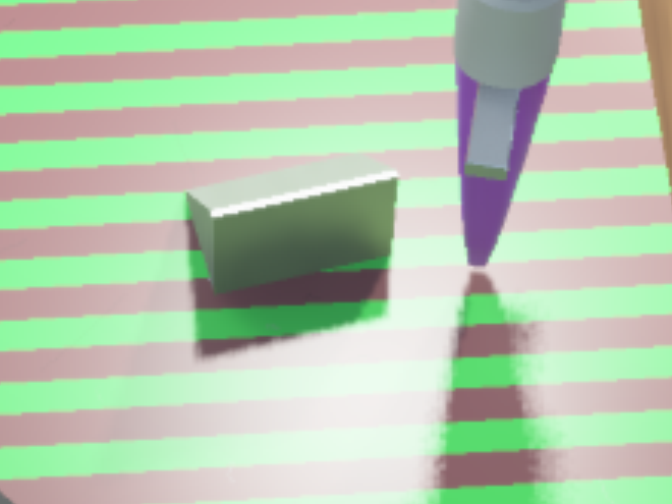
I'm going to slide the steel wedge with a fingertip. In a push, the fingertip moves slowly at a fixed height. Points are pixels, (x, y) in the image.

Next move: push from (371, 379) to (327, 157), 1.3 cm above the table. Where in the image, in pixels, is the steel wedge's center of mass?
(293, 212)

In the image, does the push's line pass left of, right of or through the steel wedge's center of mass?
Right of it

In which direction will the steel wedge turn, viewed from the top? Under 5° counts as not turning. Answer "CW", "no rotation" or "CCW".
CCW
